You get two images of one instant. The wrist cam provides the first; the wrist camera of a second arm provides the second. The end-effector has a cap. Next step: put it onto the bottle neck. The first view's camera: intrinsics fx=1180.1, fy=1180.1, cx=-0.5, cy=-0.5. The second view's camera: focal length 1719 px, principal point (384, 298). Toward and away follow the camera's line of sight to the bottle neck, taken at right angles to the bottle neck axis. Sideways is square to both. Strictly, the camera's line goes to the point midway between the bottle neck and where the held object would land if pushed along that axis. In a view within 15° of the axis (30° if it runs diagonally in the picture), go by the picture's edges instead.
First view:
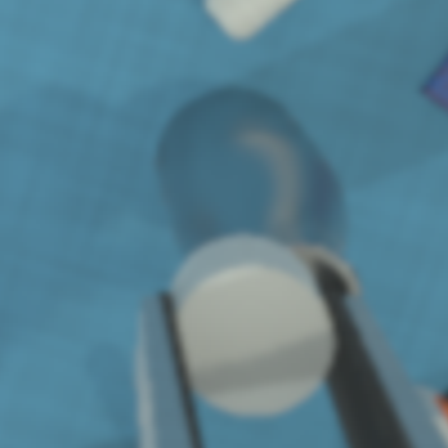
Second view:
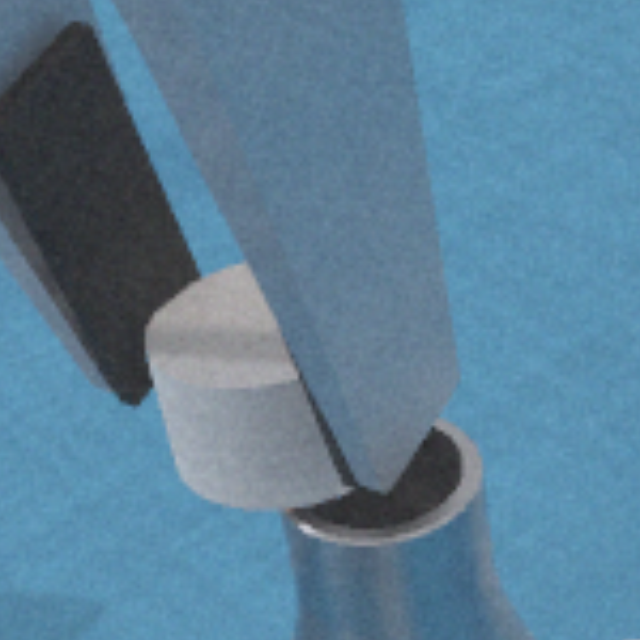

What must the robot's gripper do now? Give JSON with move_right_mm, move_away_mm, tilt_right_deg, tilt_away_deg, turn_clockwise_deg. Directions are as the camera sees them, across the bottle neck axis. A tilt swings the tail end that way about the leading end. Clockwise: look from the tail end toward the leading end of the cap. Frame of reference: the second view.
{"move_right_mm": 7.1, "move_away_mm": -6.1, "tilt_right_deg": 2, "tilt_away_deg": -4, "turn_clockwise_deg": 0}
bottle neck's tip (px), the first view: (302, 303)
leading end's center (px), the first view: (243, 305)
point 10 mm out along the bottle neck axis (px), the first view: (316, 332)
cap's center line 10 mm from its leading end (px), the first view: (250, 331)
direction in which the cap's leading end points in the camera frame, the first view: [0.10, -0.14, 0.98]
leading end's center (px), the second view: (295, 437)
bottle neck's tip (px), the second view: (378, 471)
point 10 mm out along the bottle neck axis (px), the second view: (365, 385)
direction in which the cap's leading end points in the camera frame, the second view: [0.16, 0.85, 0.50]
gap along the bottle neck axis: 0.9 mm
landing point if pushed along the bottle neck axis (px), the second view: (296, 444)
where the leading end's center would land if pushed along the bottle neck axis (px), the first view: (242, 302)
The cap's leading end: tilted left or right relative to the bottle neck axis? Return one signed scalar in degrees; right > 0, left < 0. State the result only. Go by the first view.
3
